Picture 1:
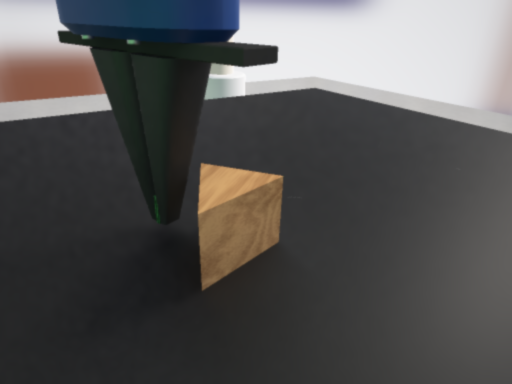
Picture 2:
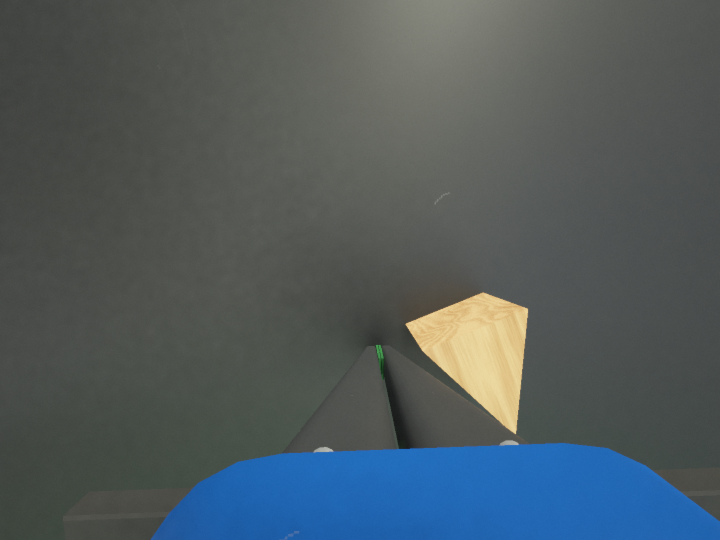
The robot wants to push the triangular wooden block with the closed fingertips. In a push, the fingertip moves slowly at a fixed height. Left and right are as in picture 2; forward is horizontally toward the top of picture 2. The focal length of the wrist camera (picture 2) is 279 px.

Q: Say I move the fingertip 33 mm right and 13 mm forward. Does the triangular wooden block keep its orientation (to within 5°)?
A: No
